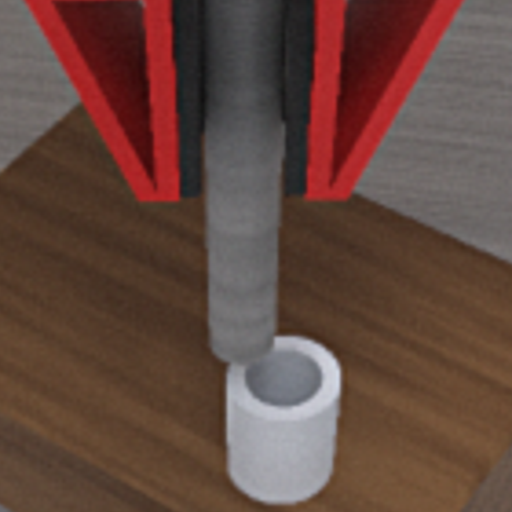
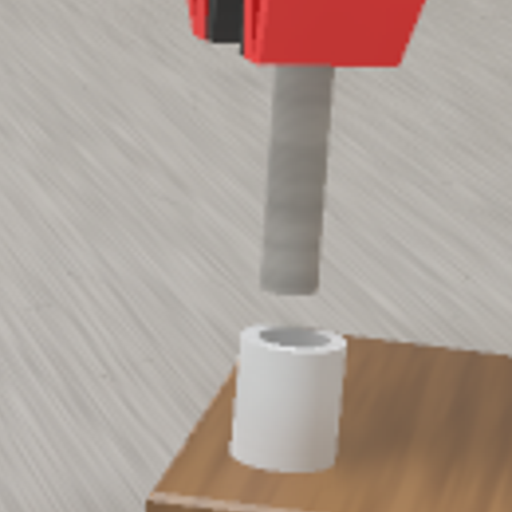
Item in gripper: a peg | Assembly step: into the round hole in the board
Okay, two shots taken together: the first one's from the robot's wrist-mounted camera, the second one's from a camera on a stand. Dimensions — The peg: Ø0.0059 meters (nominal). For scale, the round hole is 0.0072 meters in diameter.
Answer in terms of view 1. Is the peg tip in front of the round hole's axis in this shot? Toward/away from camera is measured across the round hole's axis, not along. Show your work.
View 1: bottom at [242, 340], round hole at [283, 377]
View 2: bottom at [288, 288], round hole at [294, 338]
Let g be the gap along the axis, d the offset away from view 1's camera, and s the offset to the right in view 1
s ≈ -3.9 mm
In view 1 it looks 3.2 mm out along the axis: 0.67 g + 0.74 d + 0.02 s = 3.2
In view 2 it looks 4.8 mm out along the axis: 0.97 g + 0.11 d - 0.23 s = 4.8
Solving: g = 3.9 mm, d = 0.9 mm
Final answer: No
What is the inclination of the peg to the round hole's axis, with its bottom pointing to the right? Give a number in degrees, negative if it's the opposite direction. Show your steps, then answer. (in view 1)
Bottom at [242, 340]
30 mm back along its center line: [243, 50]
If it were straight, that would be at [244, 44]
The difference has a component of 0.5 px to the left
At about 13.94 px/mm, that's 0.5 / 13.94 = 0.0 mm
Its rear end leans asin(0.0 / 30) = 0° that way
Final answer: 0
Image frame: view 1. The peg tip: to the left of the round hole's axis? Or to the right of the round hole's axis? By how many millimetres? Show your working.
Bottom at [242, 340], round hole at [283, 377]
Gap along the axis ≈ 4.0 mm
Pushed straight in, it lands at [242, 370]
Its miss has a component of 42.0 px to the left
Scale that way ≈ 10.84 px/mm
Offset = 42.0 / 10.84 = 3.9 mm
Final answer: Left, 3.9 mm
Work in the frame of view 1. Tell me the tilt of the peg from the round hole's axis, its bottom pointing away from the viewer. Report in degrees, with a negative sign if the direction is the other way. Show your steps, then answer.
If it were straight, the peg would be seen about 44° from end-on
It's seen about 43° from end-on
Its rear end leans 44 - 43 = 1° toward the viewer, so its bottom points away from the viewer
Final answer: 1
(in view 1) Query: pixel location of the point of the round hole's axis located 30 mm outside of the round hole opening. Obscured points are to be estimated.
[296, 99]
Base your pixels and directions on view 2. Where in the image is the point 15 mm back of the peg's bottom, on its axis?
[299, 140]
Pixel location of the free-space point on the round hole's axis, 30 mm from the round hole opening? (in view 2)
[322, 36]
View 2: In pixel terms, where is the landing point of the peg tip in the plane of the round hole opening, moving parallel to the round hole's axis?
[284, 327]
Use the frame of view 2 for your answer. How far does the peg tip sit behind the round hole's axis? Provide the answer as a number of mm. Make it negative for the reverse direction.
3.8
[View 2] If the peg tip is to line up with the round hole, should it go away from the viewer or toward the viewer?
Toward
